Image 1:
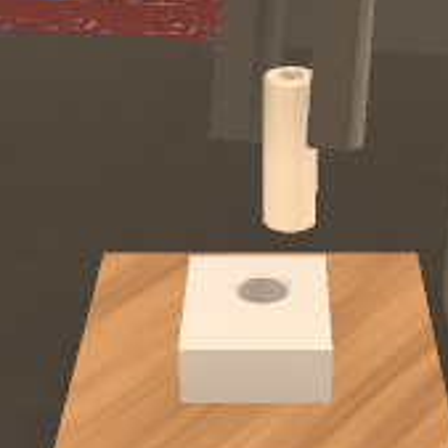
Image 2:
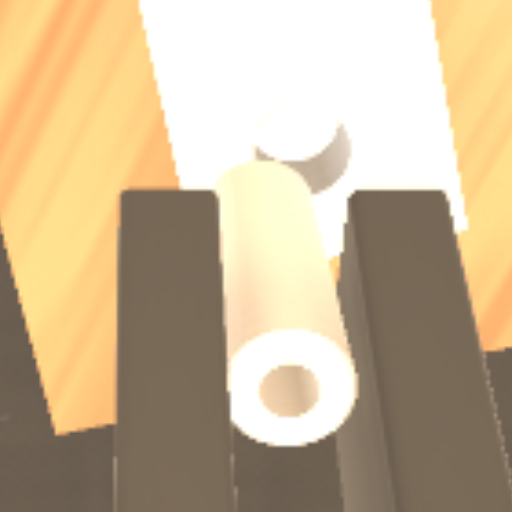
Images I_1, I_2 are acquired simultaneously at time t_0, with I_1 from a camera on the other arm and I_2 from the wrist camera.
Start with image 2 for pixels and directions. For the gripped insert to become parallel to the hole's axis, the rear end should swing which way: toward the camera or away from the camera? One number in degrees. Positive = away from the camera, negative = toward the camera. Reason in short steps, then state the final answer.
Tip at (259, 209)
20 mm back along its center line: (279, 327)
If it were straight, that would be at (280, 315)
The difference has a component of 11.4 px away from the camera
At about 11.89 px/mm, that's 11.4 / 11.89 = 1.0 mm
Its rear end leans asin(1.0 / 20) = 3° that way, so its tip points toward the camera
Answer: -3
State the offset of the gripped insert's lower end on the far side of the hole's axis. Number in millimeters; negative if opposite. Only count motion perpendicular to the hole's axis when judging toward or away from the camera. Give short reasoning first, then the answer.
Image 2: tip at (259, 209), hole at (303, 155)
Image 1: tip at (289, 220), hole at (262, 286)
Let g be the gap along the axis, d the offset away from image 2's camera, and s the offset to the right in image 2
s ≈ -5.2 mm
In image 2 it looks 3.6 mm out along the axis: 0.38 g + 0.92 d + 0.04 s = 3.6
In image 1 it looks 12.1 mm out along the axis: 0.85 g + 0.53 d - 0.01 s = 12.1
Solving: g = 15.6 mm, d = -2.3 mm
Answer: -2.3
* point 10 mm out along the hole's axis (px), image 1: (261, 241)
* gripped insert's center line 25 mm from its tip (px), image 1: (291, 93)
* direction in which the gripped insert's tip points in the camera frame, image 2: [0.00, -0.33, 0.94]
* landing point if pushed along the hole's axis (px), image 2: (247, 144)
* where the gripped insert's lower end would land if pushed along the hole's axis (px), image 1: (289, 292)
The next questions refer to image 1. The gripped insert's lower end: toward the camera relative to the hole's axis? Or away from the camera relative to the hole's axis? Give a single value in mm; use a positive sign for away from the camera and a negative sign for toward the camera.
-2.3
